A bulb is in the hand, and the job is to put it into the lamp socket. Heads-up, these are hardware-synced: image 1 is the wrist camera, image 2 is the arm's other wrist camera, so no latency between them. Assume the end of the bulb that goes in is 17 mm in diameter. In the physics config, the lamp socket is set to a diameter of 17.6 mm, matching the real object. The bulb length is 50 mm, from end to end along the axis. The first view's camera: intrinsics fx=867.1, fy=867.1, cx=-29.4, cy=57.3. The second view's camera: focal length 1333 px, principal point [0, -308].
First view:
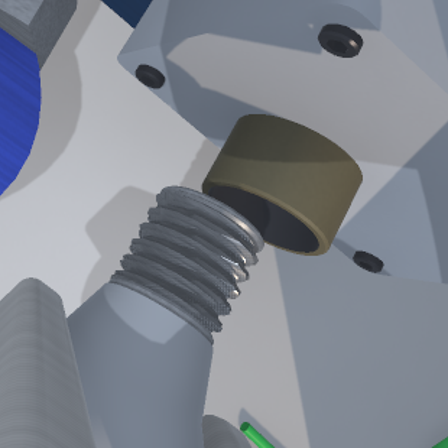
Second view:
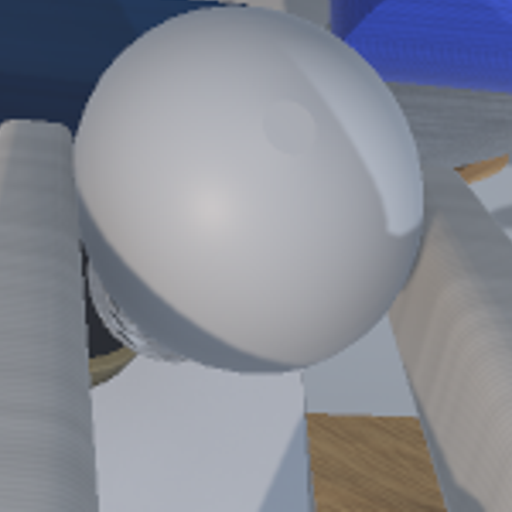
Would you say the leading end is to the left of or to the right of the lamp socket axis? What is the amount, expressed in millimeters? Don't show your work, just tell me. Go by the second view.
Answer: 8 mm right

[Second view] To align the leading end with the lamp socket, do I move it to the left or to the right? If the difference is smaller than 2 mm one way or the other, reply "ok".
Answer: left

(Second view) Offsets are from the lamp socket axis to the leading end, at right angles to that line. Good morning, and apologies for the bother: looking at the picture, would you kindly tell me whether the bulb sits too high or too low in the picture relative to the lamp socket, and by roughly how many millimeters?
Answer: Too low, by 2 mm

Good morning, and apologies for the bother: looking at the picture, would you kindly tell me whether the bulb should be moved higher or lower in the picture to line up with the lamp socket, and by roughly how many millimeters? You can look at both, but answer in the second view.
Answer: Higher, by 2 mm
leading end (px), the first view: [212, 216]
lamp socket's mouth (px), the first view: [261, 219]
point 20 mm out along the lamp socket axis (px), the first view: [200, 335]
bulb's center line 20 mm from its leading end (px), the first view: [147, 335]
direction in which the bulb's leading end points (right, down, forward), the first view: [0.54, -0.78, 0.31]
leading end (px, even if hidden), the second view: [162, 277]
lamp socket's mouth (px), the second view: [80, 270]
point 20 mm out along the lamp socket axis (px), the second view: [109, 222]
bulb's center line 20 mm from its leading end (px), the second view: [203, 228]
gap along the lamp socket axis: 5 mm
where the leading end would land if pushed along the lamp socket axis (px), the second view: [153, 287]
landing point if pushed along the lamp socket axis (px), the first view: [228, 188]
